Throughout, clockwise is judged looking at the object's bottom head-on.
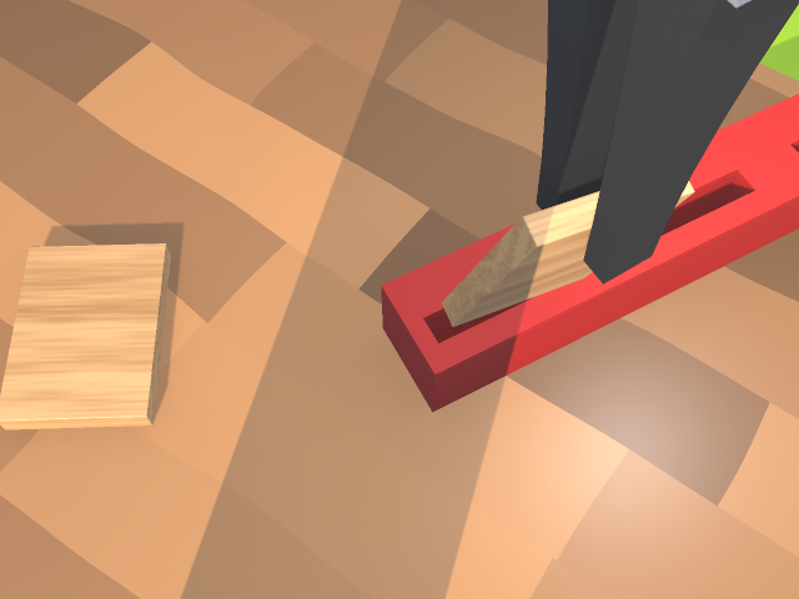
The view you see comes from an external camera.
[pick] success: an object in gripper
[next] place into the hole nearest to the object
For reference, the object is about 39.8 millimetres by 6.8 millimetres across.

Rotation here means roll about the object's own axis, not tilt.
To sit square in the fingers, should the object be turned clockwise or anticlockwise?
Clockwise

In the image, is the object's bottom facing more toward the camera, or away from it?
Away
